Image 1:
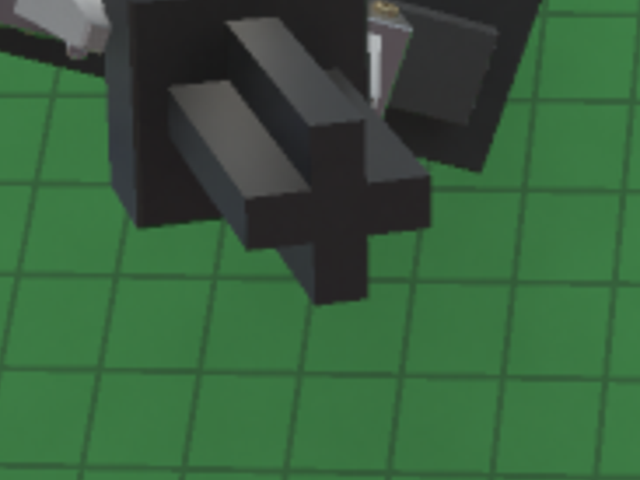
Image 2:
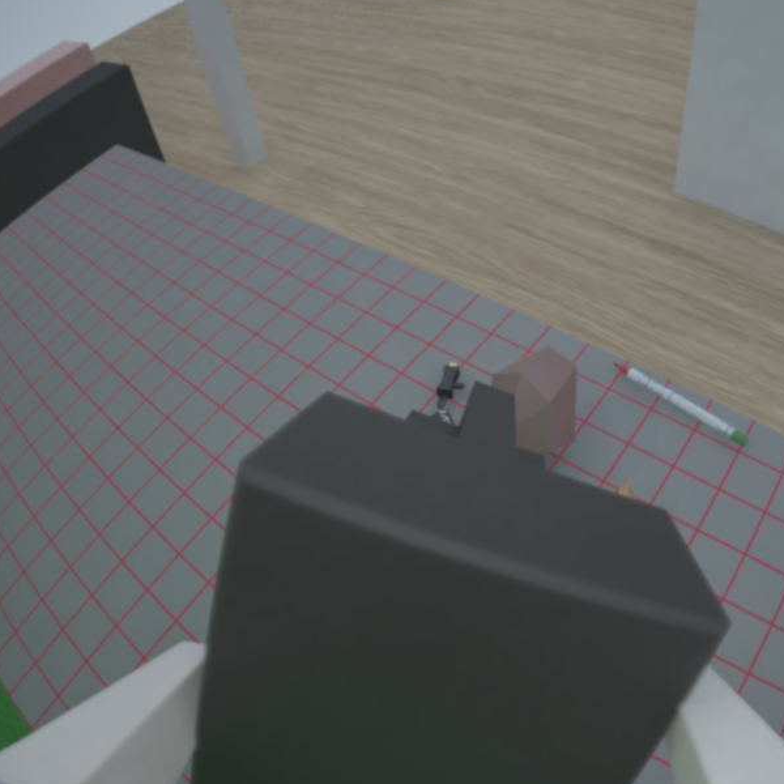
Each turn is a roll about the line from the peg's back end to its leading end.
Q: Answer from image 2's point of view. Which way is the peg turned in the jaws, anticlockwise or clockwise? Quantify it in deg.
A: 20.6° clockwise
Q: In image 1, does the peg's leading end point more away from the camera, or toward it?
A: toward
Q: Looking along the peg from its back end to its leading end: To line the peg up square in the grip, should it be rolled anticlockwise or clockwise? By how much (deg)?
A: 20.6° anticlockwise
